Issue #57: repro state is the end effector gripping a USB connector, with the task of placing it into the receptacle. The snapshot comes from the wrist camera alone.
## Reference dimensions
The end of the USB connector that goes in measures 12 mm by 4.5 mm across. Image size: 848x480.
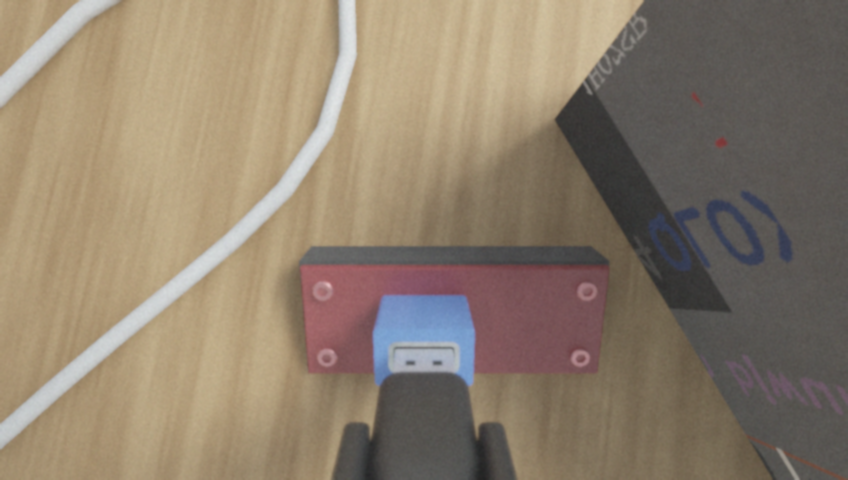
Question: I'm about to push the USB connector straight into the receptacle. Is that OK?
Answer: Yes. It's lined up and straight, so slide it straight in.
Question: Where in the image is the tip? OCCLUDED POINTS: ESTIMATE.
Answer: (423, 358)
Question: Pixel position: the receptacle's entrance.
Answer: (424, 357)
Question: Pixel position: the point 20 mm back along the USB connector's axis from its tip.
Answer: (424, 420)
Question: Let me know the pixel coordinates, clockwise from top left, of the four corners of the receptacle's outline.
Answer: (393, 346), (454, 346), (454, 368), (393, 368)
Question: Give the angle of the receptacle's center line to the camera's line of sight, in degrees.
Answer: 30
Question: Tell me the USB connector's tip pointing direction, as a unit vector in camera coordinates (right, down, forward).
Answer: [0.00, -0.27, 0.96]
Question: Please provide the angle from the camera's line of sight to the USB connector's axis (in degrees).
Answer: 30
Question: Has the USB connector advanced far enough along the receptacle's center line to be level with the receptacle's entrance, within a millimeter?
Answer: Yes
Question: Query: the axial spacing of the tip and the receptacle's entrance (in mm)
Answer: 0
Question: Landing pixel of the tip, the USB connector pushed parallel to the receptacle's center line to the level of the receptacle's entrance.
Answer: (423, 357)
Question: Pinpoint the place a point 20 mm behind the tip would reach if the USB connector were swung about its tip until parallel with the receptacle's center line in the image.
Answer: (424, 420)
